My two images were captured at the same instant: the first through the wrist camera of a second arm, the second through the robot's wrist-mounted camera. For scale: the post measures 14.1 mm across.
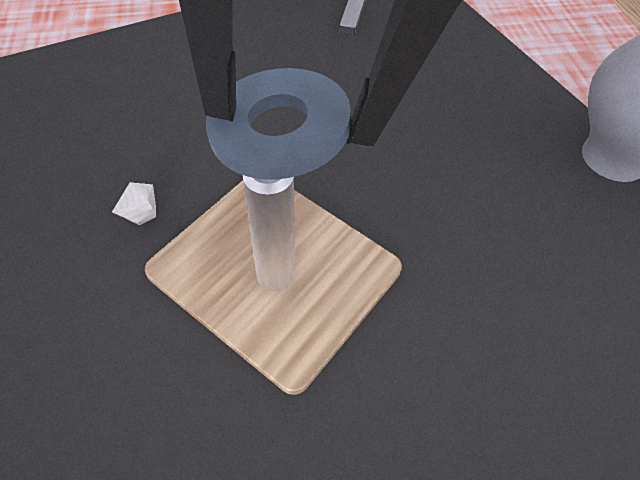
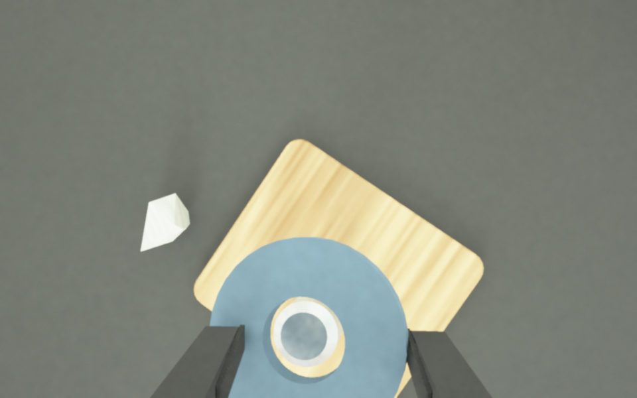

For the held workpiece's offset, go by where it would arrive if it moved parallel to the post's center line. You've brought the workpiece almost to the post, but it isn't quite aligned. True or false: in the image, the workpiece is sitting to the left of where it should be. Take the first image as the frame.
False
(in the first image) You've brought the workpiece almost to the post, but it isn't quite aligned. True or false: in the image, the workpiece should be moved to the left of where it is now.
True
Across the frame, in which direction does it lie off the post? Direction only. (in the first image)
right
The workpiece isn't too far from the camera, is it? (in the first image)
Yes, it is.
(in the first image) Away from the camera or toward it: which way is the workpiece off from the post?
away
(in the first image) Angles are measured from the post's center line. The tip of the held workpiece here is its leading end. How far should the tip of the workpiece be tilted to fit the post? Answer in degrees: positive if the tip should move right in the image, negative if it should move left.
-7°
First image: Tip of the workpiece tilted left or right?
Right
